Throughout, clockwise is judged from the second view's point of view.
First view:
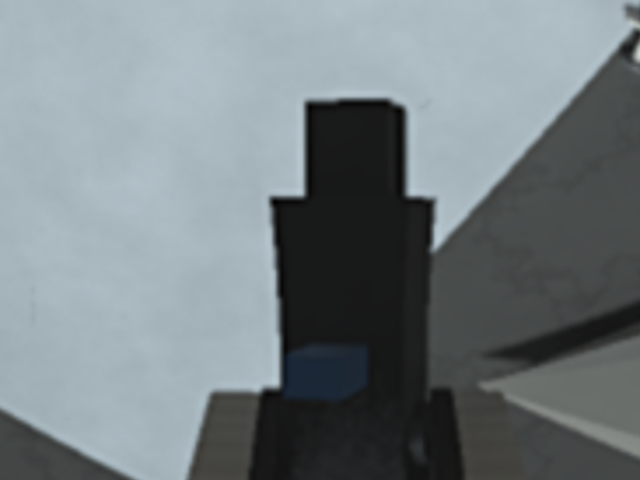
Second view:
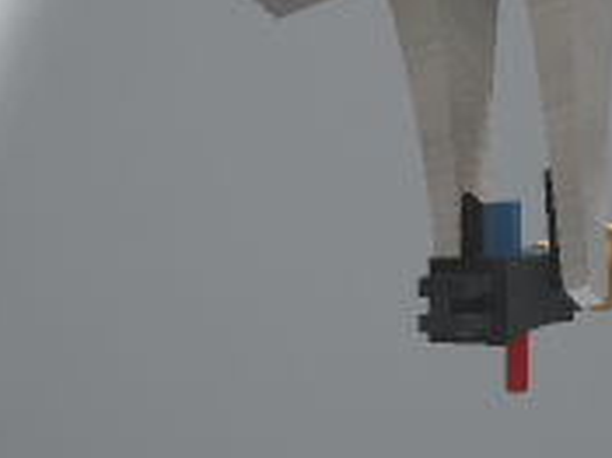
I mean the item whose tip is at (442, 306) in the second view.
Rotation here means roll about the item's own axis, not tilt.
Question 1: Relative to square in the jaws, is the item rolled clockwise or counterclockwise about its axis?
clockwise
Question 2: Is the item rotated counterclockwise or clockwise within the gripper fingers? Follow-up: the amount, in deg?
clockwise, 14.4°
